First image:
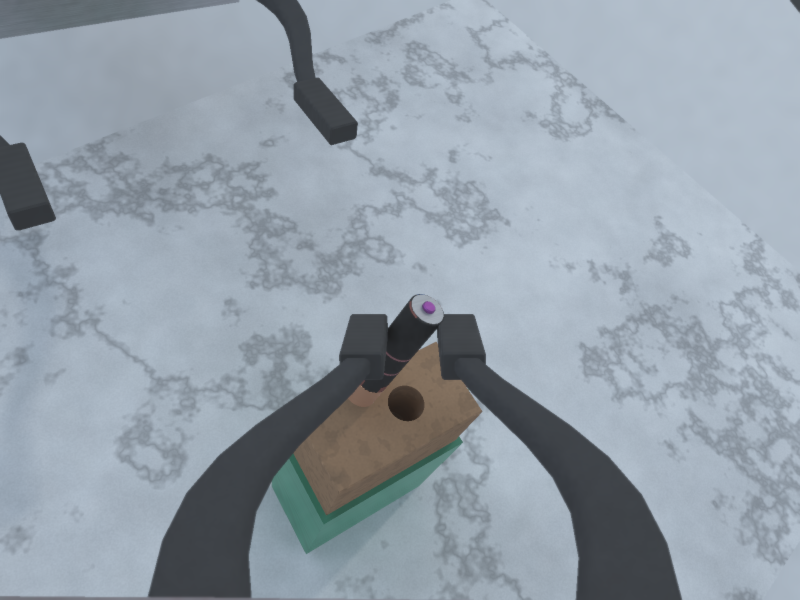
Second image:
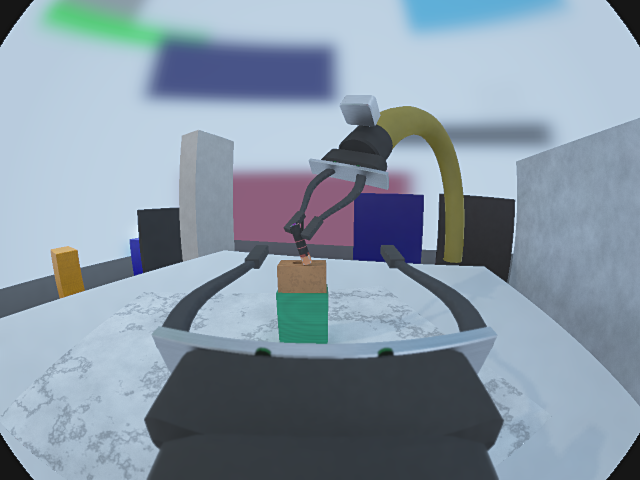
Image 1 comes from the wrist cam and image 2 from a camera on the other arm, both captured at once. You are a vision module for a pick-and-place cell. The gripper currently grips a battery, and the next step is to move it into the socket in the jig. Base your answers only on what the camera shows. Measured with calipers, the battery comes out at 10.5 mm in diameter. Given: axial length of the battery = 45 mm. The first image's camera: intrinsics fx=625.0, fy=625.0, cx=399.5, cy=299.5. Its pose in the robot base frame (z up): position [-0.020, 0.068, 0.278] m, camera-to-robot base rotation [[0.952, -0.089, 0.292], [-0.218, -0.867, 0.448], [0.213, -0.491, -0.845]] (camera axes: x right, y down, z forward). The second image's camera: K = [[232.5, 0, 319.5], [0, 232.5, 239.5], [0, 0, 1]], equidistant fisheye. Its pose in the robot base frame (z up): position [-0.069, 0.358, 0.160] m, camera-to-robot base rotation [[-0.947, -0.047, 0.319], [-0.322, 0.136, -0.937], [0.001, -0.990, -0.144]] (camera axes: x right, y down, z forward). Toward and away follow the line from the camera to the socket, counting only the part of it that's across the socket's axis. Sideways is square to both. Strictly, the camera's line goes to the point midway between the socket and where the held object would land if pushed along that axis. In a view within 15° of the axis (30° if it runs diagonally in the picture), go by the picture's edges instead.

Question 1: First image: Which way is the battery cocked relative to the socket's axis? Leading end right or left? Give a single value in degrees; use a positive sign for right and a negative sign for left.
-9
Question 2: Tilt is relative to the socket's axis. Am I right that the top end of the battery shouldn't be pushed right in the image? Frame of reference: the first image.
Yes
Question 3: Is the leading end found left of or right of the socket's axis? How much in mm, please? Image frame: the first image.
Left, 14.4 mm
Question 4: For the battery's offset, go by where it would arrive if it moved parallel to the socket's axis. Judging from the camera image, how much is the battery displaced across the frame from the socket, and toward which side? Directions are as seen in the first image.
14.4 mm toward the left
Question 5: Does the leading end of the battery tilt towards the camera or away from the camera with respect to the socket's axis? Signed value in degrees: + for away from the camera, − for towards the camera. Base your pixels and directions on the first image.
-16
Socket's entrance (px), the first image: (406, 403)
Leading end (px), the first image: (359, 392)
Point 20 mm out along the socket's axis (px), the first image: (421, 378)
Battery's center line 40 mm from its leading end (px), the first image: (420, 317)
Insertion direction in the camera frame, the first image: [-0.21, 0.49, 0.84]
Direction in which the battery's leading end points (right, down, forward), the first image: [-0.45, 0.60, 0.67]
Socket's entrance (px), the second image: (297, 262)
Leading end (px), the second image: (307, 263)
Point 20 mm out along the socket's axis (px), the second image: (297, 245)
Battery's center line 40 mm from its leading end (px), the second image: (295, 228)
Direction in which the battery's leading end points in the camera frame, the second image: [0.31, 0.94, 0.16]
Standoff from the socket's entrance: 1.6 mm
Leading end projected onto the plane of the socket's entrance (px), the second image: (307, 264)
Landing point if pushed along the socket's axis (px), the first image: (358, 394)
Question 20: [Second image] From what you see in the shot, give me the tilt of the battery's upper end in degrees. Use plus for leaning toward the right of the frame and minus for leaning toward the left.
-18°
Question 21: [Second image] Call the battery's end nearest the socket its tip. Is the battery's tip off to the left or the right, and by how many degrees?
The right, 18°
